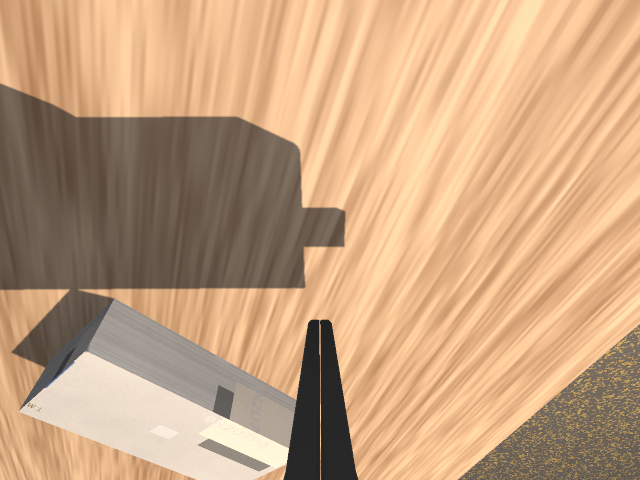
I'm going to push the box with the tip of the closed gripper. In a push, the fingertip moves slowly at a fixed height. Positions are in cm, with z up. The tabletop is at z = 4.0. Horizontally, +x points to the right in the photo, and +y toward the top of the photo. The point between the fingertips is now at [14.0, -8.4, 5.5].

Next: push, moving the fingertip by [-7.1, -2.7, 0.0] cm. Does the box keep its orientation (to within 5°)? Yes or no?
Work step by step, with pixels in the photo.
The push goes from [319, 324] to [115, 376].
In the photo, it goes mostly left.
The center of mass is at [179, 408]. Projected to the push's height, it's at [176, 417].
The push's line passes above the center of mass.
Pushing left, above the center of mass, turns it counterclockwise.
Answer: No

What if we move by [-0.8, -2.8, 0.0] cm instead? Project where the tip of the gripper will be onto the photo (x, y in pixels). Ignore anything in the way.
[298, 378]
